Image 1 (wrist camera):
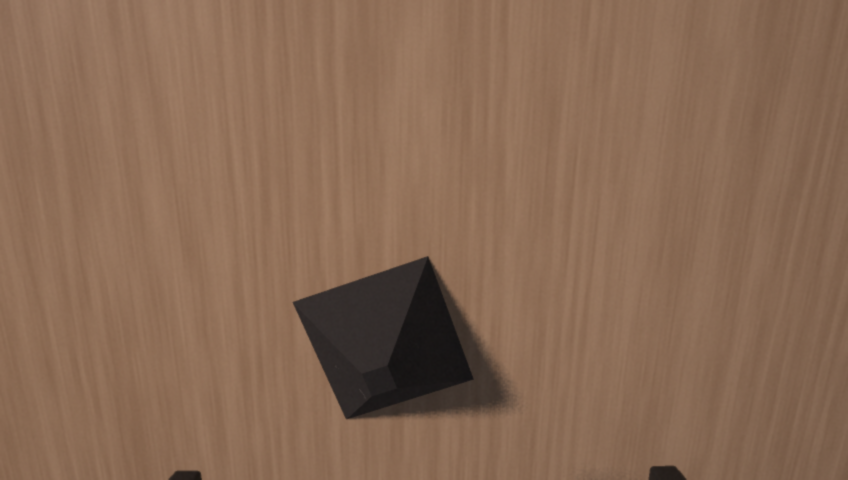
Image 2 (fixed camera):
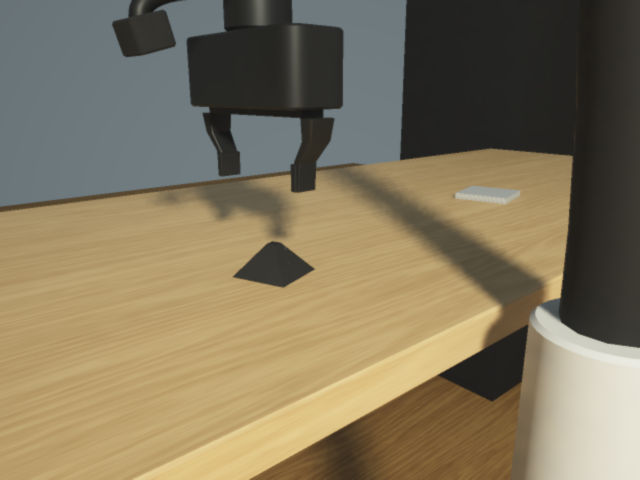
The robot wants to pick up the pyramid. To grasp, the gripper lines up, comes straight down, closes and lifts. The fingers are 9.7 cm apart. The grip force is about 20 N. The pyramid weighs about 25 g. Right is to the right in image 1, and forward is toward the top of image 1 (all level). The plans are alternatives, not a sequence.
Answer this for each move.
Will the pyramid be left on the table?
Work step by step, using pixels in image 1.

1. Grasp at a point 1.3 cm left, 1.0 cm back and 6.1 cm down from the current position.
Open fingertips: [244, 392] and [530, 389]
Their height above the table: 1.4 cm
Way in: clear.
The fingers overlap it by 1.2 cm from their tips.
They meet a corner or a slope.
That's too steep for friction to hold.
Answer: Yes.

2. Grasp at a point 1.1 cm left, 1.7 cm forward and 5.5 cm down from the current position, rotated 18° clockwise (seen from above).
Open fingertips: [236, 281] and [532, 368]
Their height above the table: 2.1 cm
Way in: clear.
The fingers overlap it by 0.4 cm from their tips.
They meet a corner or a slope.
That's too steep for friction to hold.
Answer: Yes.
